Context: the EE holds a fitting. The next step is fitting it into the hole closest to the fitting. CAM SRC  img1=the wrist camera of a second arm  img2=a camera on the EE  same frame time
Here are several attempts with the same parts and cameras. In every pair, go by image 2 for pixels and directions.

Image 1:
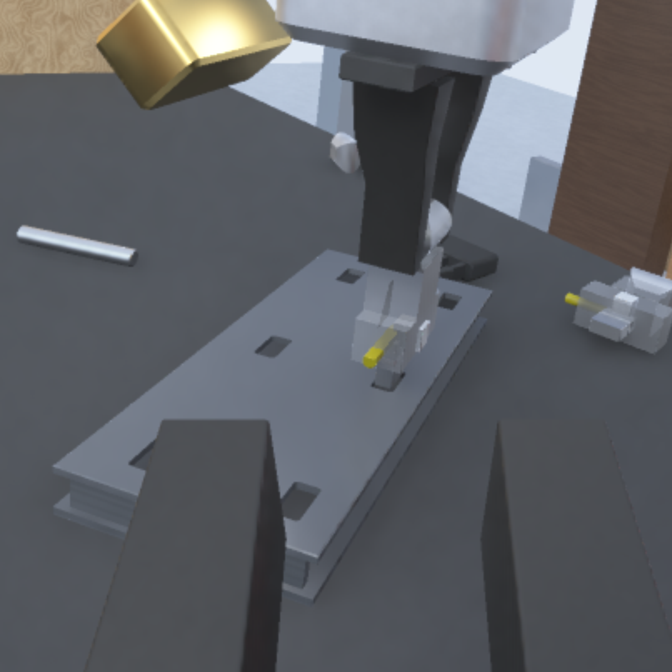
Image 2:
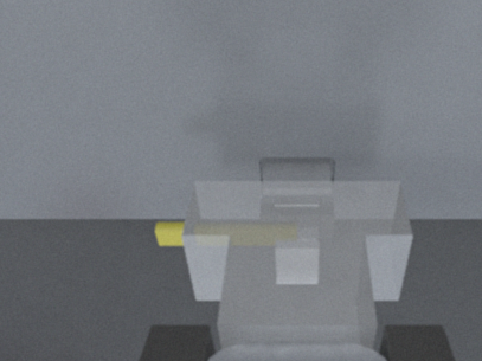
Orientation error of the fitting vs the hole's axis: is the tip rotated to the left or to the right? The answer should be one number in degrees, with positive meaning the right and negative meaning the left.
0.0
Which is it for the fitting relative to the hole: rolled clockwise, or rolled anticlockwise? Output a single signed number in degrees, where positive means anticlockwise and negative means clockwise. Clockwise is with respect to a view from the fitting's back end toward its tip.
0.0
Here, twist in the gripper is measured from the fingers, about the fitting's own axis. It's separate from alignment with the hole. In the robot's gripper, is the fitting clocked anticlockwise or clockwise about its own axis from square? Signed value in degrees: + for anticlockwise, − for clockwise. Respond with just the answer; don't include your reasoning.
0.0
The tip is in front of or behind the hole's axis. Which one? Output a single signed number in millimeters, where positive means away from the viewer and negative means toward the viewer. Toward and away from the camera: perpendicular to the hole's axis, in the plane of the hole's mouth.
0.0
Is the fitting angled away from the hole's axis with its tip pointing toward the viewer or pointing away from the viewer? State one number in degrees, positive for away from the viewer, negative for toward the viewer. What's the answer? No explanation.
0.0

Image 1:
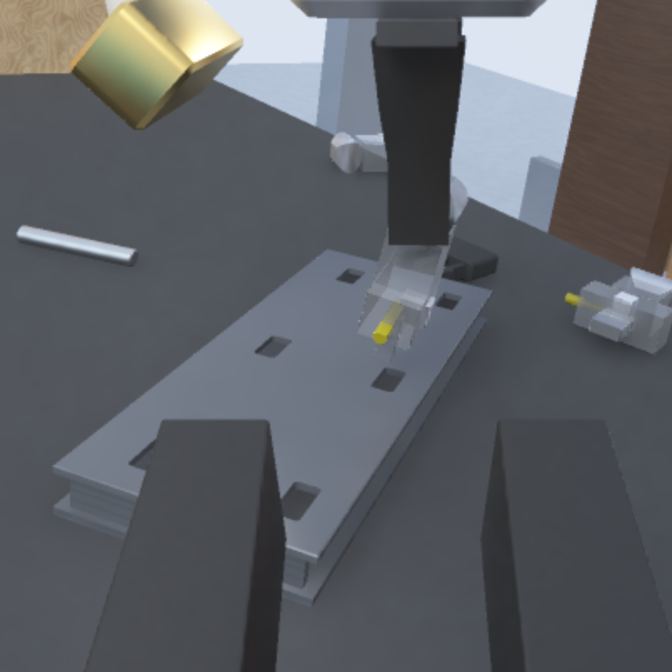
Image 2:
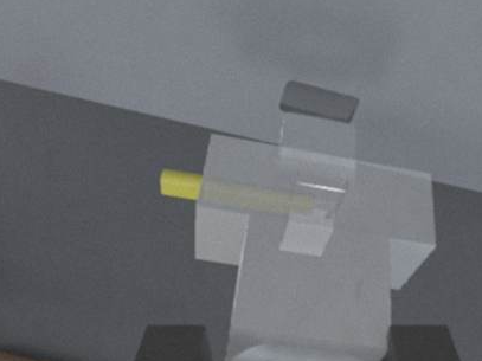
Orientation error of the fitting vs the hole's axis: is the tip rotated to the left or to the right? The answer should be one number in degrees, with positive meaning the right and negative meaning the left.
2.3
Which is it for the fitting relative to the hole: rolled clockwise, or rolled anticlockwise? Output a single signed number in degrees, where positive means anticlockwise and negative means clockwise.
4.6
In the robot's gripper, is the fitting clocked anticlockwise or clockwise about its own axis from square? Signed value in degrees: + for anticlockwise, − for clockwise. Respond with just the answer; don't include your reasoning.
-10.4
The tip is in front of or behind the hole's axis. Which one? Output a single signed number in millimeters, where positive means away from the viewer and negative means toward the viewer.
-1.9
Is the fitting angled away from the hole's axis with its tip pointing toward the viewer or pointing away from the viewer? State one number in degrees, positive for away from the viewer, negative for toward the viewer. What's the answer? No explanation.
-6.8

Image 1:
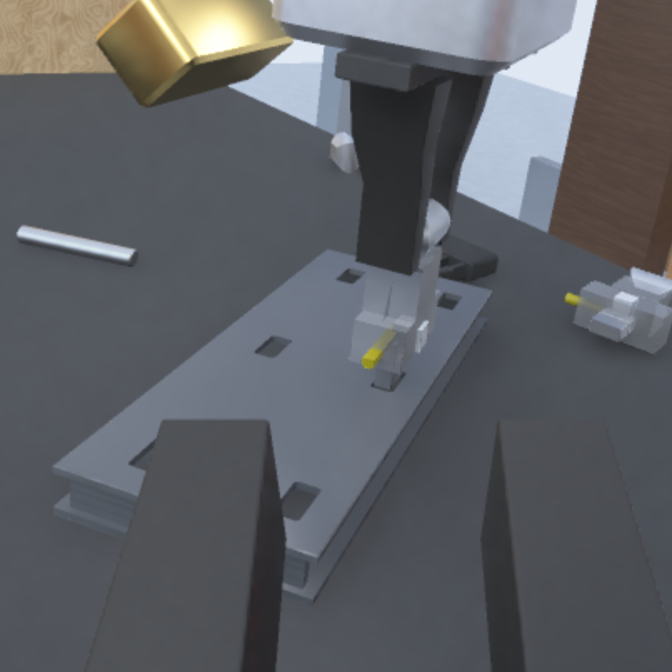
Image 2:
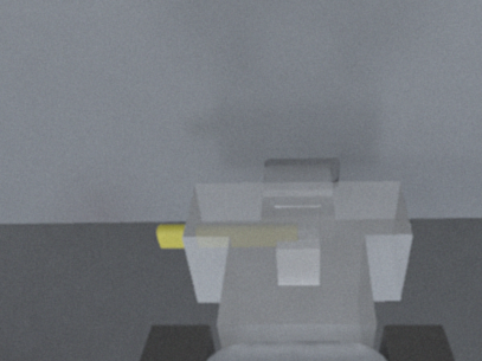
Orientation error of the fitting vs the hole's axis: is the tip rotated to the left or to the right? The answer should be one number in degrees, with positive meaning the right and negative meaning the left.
0.1
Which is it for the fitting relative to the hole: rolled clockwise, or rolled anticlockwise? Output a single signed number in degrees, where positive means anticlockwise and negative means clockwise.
0.0
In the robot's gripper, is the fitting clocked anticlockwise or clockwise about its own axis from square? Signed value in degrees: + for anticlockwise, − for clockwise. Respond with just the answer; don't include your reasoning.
1.1
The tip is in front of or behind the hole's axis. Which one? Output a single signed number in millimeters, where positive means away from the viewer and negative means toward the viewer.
0.1
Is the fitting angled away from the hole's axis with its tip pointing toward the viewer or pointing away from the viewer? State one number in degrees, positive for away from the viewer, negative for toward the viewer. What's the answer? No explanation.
0.4

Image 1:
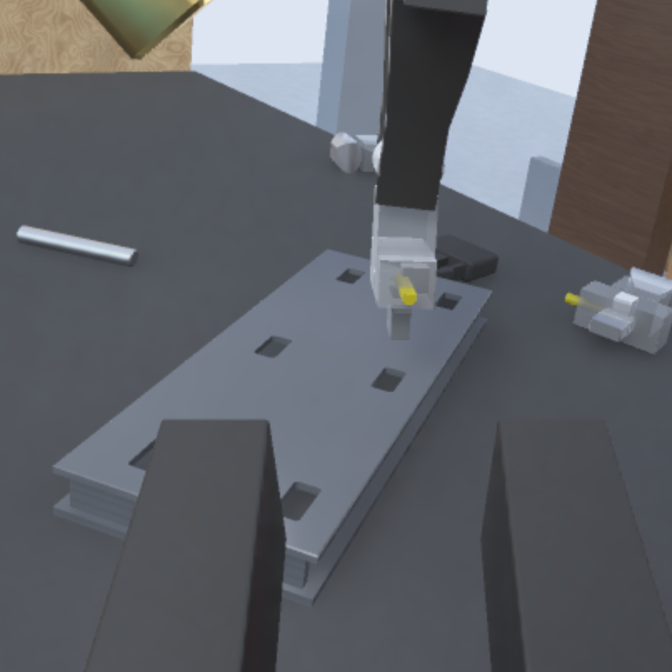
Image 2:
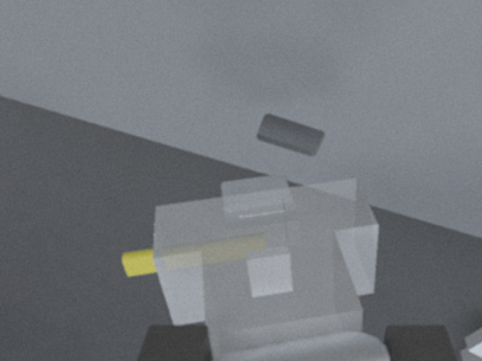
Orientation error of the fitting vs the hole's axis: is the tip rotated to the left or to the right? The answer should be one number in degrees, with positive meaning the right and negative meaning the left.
-9.7
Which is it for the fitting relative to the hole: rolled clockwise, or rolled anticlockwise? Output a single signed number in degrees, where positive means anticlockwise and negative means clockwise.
22.7
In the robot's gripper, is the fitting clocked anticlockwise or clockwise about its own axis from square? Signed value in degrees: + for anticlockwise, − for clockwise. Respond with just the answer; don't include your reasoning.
2.8
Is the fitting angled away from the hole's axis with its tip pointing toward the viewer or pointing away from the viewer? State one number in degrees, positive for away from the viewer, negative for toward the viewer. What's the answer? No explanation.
5.0

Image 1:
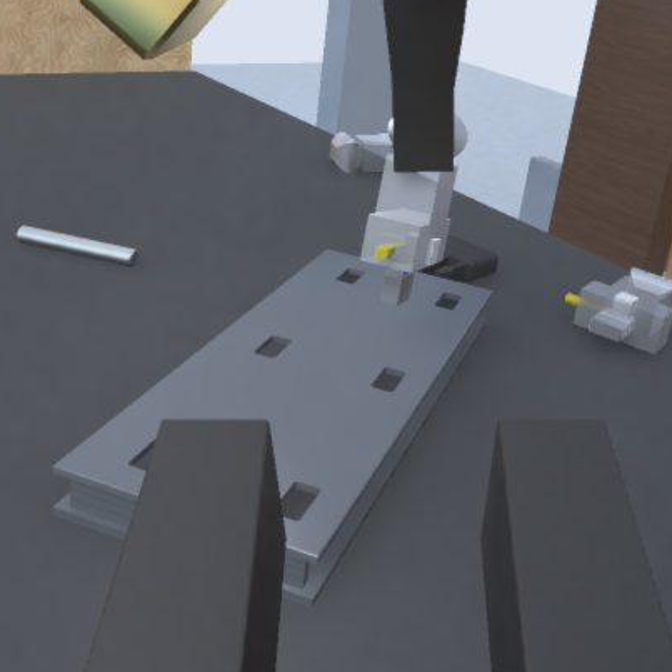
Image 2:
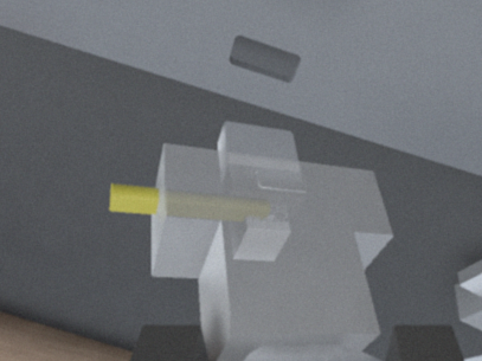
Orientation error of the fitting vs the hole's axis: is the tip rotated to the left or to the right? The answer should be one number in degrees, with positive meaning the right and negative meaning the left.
-12.7
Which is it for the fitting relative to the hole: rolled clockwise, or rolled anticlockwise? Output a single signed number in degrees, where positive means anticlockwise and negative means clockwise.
-0.9
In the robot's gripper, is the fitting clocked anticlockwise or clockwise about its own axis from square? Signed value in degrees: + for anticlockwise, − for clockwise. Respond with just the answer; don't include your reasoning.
-20.1
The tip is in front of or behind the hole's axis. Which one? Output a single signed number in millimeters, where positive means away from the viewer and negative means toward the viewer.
-1.8
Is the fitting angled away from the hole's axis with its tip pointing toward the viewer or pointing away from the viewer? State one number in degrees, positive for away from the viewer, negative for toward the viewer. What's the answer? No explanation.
-1.7
